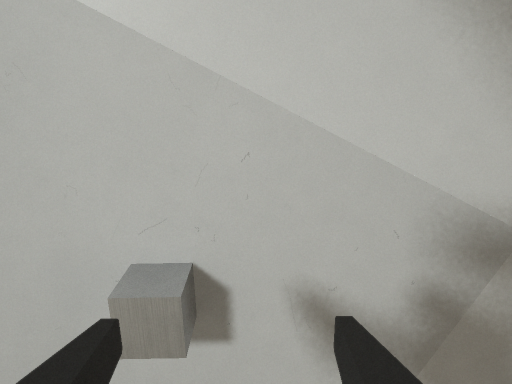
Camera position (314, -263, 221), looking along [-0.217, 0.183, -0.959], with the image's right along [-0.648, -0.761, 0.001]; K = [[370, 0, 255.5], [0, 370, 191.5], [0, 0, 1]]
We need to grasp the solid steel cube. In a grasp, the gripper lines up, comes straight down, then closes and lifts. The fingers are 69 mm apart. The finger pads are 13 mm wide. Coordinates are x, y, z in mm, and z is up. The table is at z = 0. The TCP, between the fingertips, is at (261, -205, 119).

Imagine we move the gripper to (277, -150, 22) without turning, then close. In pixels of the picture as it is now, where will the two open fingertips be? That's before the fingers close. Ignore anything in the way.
(92, 261) and (209, 260)

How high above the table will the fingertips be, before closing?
22 mm

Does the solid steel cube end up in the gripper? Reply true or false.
false

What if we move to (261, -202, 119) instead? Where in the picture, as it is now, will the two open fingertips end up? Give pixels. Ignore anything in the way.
(112, 340) and (324, 338)

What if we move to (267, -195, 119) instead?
(85, 338) and (298, 336)

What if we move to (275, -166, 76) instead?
(70, 299) and (225, 297)

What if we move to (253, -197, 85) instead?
(149, 306) and (313, 304)
